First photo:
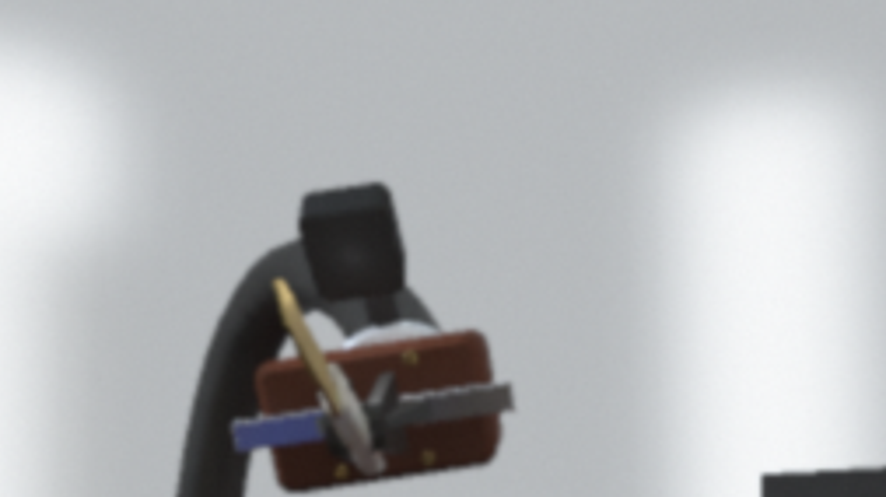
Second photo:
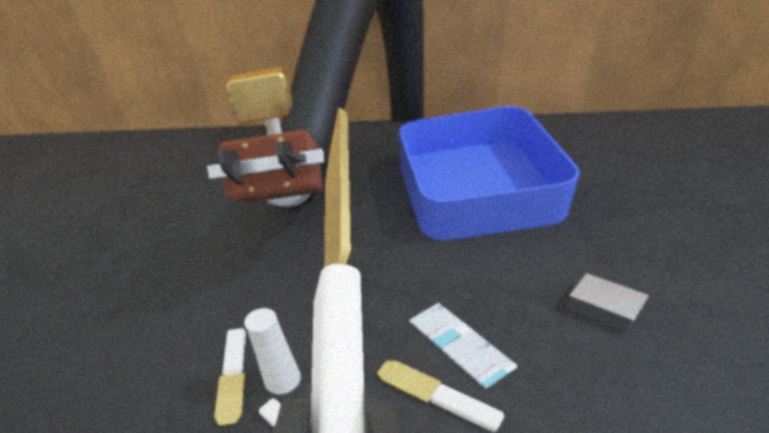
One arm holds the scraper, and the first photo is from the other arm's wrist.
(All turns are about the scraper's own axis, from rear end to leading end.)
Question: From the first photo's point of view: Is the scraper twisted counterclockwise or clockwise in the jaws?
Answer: counterclockwise
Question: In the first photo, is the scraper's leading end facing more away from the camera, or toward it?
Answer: toward
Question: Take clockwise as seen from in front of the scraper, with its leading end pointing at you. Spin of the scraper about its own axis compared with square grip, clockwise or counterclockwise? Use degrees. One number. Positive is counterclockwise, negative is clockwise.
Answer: 10
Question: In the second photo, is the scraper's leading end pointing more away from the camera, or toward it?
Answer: away
